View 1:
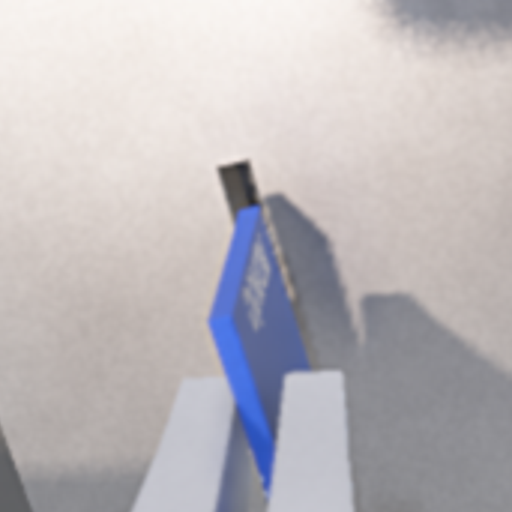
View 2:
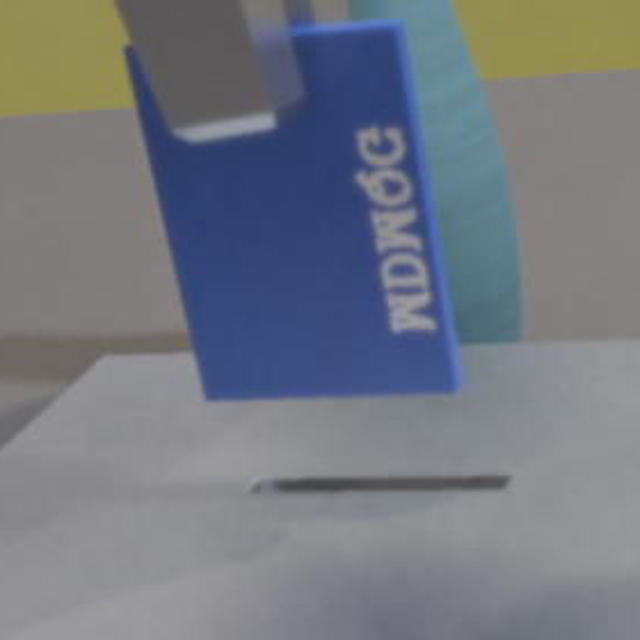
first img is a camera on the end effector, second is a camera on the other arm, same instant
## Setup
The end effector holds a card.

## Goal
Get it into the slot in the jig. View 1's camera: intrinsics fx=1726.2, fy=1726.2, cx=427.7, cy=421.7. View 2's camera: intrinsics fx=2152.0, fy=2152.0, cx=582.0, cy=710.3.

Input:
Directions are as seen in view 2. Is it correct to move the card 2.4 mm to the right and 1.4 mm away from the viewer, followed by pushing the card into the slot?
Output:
Yes. It's already straight, so go ahead.
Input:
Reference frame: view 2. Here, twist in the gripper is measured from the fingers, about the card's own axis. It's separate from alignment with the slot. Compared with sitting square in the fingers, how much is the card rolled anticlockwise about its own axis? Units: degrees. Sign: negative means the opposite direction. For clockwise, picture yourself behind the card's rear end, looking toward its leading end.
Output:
12
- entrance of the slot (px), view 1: (265, 274)
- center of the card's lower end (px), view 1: (283, 315)
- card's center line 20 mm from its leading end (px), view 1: (270, 390)
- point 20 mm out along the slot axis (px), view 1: (250, 341)
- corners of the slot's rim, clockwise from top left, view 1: (217, 168), (248, 160), (310, 375), (281, 382)
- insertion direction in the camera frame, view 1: [-0.02, -0.41, 0.91]
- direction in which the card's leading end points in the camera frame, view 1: [-0.02, -0.41, 0.91]
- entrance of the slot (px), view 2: (377, 482)
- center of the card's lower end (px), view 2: (333, 394)
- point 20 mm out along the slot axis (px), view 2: (337, 276)
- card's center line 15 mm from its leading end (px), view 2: (300, 232)
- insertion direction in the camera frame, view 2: [0.13, 0.85, 0.50]
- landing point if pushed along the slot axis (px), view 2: (353, 493)
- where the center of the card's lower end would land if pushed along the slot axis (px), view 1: (289, 283)
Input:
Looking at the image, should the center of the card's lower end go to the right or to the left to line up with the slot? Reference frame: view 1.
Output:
left
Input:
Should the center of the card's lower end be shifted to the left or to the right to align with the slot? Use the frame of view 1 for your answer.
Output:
left
